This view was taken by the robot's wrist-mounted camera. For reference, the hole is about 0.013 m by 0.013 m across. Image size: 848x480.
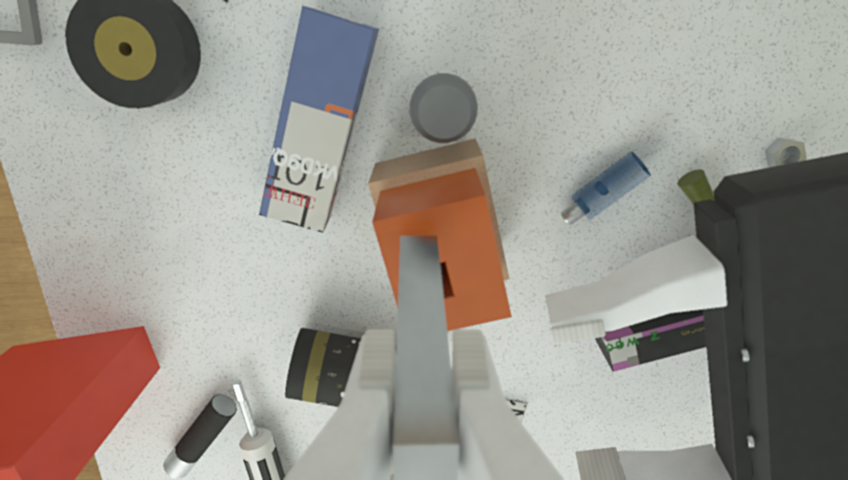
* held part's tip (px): (418, 252)
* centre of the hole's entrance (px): (430, 283)
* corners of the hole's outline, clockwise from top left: (407, 270), (445, 261), (454, 296), (417, 304)
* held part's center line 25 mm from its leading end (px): (420, 293)
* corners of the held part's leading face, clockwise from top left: (400, 235), (437, 235), (436, 267), (400, 268)
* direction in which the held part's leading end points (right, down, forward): [-0.02, -0.43, 0.90]
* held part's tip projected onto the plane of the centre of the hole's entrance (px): (418, 243)
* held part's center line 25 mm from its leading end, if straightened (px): (417, 286)
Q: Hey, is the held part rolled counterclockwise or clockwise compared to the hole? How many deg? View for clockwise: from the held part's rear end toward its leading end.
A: 14.0 degrees clockwise
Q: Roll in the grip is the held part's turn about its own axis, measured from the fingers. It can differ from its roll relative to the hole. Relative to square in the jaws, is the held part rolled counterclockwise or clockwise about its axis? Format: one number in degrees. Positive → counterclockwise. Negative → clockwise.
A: -0.1
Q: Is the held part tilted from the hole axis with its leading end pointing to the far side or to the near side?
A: near side
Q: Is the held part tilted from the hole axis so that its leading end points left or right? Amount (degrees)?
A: 1.3 degrees left
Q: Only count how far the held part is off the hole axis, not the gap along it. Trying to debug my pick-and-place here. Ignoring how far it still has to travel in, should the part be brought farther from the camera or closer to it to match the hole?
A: Farther
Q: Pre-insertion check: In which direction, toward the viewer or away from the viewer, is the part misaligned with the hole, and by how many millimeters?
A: Toward the viewer, 14.4 mm
